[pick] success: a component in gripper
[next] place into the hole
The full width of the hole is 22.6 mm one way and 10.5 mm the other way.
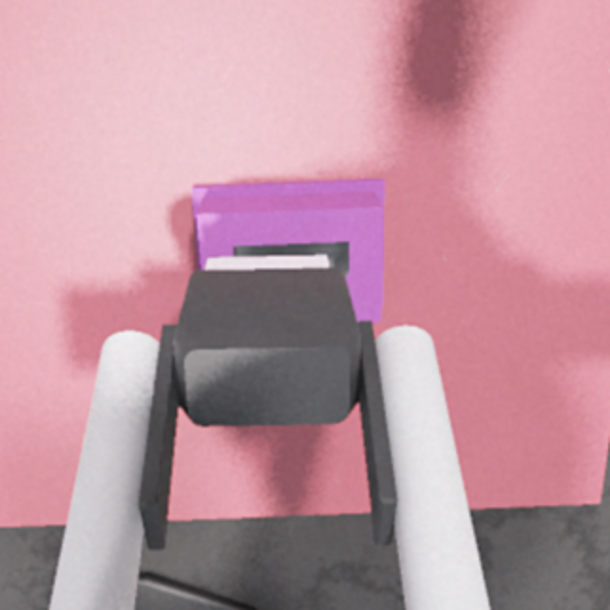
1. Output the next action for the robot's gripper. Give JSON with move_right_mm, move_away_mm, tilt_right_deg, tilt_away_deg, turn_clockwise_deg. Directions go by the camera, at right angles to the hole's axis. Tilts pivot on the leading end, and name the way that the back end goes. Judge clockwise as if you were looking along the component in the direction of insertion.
{"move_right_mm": 4.7, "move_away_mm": -0.8, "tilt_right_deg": 0, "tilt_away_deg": -1, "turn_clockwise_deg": -1}
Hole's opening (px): (291, 269)
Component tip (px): (268, 282)
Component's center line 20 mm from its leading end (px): (268, 320)
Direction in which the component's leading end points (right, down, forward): [-0.02, -0.44, 0.90]
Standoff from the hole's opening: 5.1 mm
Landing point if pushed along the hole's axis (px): (268, 274)
